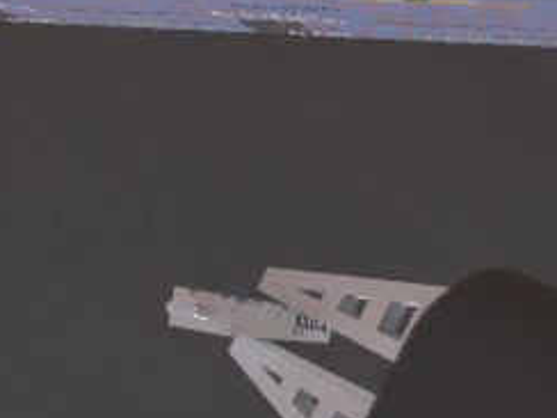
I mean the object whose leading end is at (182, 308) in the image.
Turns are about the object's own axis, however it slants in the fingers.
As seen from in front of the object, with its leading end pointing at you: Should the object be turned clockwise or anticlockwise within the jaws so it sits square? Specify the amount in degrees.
16° clockwise
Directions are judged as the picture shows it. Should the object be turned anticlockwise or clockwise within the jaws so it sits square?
Clockwise
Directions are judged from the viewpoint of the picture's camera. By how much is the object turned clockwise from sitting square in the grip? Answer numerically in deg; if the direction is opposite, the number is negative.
-16
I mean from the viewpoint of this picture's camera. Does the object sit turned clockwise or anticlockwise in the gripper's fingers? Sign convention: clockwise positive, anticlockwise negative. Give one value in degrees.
-16
